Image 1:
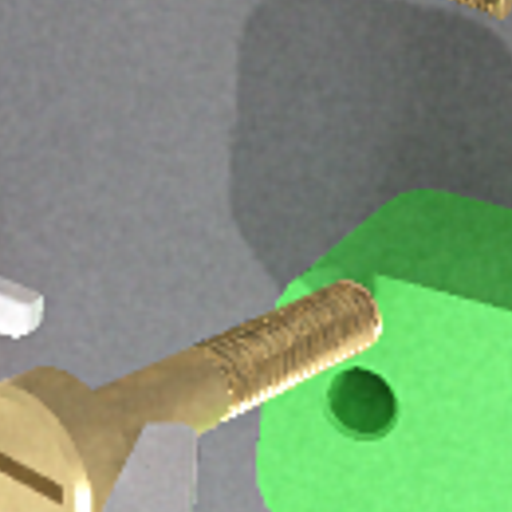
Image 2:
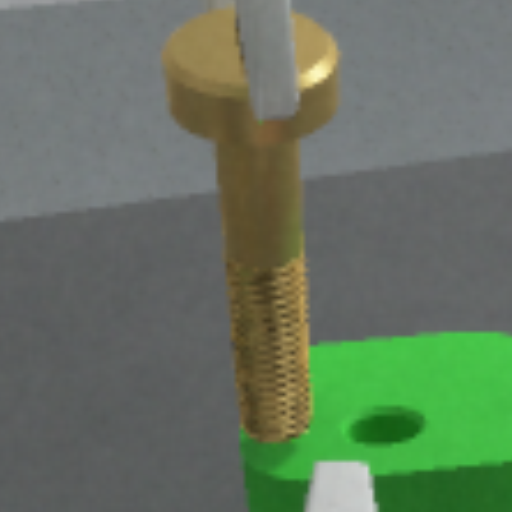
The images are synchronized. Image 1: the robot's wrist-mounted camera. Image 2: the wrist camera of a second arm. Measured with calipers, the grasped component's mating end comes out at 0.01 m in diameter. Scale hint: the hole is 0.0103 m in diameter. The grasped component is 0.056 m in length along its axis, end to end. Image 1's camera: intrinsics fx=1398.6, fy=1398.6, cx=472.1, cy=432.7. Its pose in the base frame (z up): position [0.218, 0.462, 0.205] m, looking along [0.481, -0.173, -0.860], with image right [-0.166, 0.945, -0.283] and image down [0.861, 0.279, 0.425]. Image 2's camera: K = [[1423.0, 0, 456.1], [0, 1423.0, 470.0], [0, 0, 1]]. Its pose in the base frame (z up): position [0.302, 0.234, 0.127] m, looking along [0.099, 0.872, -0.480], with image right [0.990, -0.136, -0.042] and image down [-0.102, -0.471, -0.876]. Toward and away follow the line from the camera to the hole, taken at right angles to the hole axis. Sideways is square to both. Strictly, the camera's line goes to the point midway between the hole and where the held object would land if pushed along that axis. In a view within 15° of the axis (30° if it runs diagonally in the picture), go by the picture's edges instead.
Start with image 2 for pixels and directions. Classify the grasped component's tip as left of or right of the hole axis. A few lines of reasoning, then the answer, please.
Tip at (275, 420), hole at (383, 424)
Gap along the axis ≈ 3.0 mm
Pushed straight in, it lands at (278, 440)
Its miss has a component of 106.2 px left
Scale that way ≈ 7.25 px/mm
Offset = 106.2 / 7.25 = 14.6 mm
=> Left
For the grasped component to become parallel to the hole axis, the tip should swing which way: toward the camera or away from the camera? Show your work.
If it were straight, the grasped component would be seen about 64° from end-on
It's seen about 47° from end-on
Its rear end leans 64 - 47 = 17° toward the camera, so its tip points away from the camera
=> Toward
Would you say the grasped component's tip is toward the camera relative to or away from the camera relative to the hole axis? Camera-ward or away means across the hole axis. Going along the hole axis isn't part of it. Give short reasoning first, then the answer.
Image 2: tip at (275, 420), hole at (383, 424)
Image 1: tip at (354, 314), hole at (359, 403)
Let g be the gap along the axis, d the offset away from image 2's camera, and s the offset to the right in image 2
s ≈ -14.7 mm
In image 2 it looks 1.6 mm out along the axis: 0.89 g + 0.45 d + 0.02 s = 1.6
In image 1 it looks -8.3 mm across the axis (right is positive): 0.89 d + 0.46 s = -8.3
Solving: g = 3.0 mm, d = -1.7 mm
=> Toward
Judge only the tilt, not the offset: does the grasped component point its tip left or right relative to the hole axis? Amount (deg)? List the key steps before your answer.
Tip at (275, 420)
30 mm back along its center line: (263, 241)
If it were straight, that would be at (251, 208)
The difference has a component of 11.3 px right
At about 8.13 px/mm, that's 11.3 / 8.13 = 1.4 mm
Its rear end leans asin(1.4 / 30) = 3° that way, so its tip points left
=> 3° left
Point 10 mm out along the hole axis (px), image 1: (333, 433)
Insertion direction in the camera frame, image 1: [0.28, -0.43, 0.86]
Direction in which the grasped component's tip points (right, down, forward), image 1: [0.56, -0.36, 0.75]
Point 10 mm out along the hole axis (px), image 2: (378, 359)
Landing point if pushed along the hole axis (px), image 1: (362, 306)
